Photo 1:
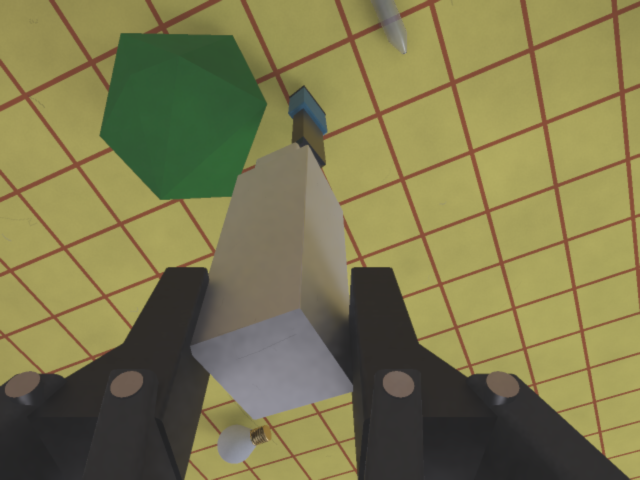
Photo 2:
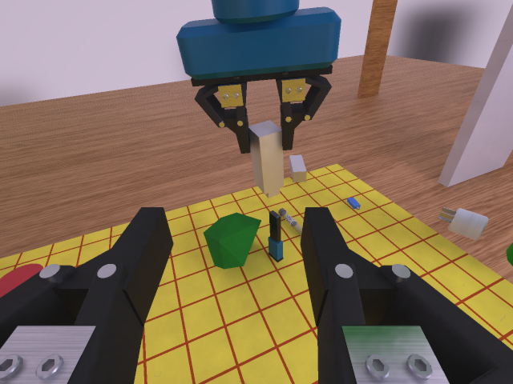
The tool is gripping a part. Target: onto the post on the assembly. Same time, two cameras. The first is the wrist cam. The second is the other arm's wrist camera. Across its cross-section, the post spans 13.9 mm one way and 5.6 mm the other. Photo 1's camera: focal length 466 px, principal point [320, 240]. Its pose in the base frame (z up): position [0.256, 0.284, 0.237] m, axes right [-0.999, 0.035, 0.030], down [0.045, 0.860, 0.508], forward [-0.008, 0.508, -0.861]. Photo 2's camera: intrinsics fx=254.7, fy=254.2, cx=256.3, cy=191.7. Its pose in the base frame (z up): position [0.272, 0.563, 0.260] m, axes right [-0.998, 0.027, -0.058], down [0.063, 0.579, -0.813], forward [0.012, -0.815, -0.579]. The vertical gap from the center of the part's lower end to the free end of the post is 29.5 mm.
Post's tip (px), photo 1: [309, 156]
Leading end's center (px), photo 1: [292, 180]
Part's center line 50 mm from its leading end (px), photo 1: [282, 289]
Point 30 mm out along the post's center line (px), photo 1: [309, 190]
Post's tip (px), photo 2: [274, 213]
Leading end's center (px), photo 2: [269, 190]
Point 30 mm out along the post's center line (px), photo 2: [274, 191]
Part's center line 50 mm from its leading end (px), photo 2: [266, 149]
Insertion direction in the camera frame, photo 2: [0.06, 0.81, 0.58]
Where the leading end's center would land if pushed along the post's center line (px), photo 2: [270, 211]
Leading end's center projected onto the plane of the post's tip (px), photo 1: [294, 148]

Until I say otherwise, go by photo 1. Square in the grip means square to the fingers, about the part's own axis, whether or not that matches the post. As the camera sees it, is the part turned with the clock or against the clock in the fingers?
against

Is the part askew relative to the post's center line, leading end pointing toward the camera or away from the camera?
Toward

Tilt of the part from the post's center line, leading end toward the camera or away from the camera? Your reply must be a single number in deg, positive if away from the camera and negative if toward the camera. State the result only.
-5.4

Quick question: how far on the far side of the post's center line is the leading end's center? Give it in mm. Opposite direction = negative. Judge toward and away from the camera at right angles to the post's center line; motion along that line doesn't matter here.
-3.0

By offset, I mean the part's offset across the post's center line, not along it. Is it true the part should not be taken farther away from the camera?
No

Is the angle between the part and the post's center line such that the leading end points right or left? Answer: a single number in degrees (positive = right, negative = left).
1.6

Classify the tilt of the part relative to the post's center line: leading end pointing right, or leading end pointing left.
Right

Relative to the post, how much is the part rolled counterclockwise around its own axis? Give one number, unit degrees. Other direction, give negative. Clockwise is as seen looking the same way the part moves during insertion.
-11.8

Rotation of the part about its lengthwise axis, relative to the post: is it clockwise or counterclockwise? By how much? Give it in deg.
Clockwise, 11.8°

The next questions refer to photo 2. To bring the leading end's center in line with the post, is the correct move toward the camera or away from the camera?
Toward

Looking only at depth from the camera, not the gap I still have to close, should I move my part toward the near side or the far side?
Toward the near side.
